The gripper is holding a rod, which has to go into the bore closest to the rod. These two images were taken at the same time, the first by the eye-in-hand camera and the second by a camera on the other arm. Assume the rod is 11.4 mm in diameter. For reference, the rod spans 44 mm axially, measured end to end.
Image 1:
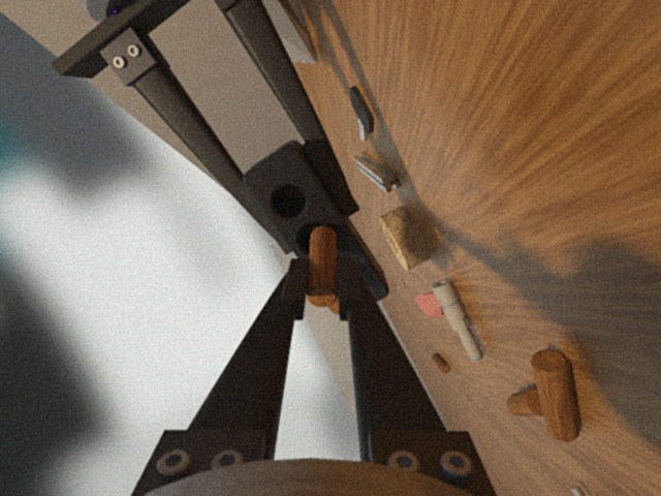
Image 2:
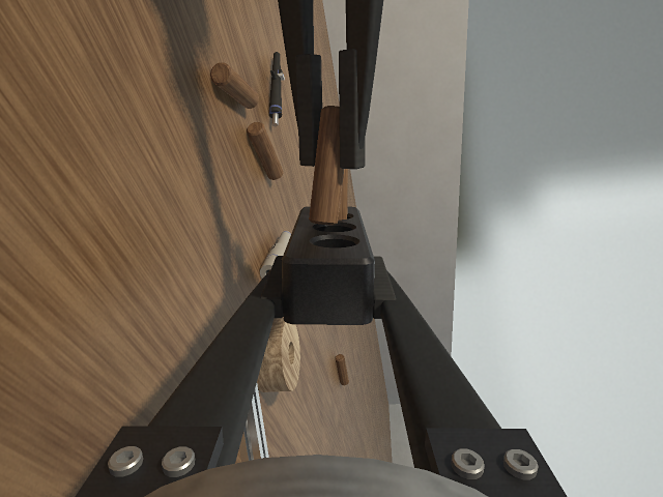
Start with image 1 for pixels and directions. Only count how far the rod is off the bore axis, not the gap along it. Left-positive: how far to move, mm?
4 mm

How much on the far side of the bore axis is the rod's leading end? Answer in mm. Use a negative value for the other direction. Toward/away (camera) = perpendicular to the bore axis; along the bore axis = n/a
-2

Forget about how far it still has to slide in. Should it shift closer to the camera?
No

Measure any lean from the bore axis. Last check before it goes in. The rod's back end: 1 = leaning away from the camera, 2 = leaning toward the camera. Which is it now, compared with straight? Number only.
1

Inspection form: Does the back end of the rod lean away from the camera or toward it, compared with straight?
The back end leans 12° away from the camera.
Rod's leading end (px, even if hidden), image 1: (323, 236)
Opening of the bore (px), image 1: (314, 239)
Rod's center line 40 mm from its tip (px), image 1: (322, 291)
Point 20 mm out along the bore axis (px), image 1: (313, 256)
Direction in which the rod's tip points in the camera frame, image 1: [0.00, -0.54, 0.84]
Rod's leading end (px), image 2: (322, 223)
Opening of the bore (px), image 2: (334, 226)
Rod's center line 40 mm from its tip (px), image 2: (335, 118)
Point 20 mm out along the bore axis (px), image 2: (334, 174)
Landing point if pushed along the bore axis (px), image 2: (322, 226)
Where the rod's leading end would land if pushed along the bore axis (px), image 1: (323, 235)
